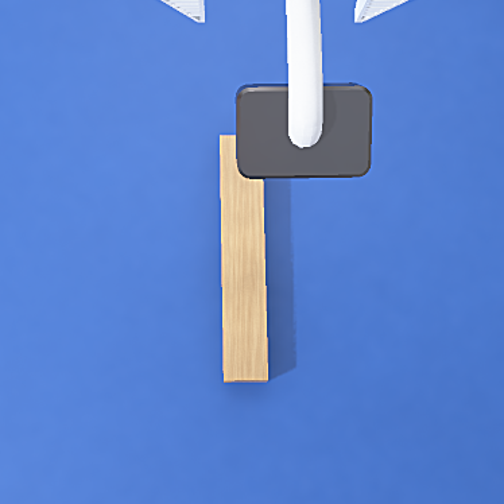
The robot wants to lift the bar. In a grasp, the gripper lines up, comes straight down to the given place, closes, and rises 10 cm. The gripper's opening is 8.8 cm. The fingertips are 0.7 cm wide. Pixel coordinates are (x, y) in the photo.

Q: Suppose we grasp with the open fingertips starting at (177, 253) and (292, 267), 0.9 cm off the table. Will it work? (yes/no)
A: yes
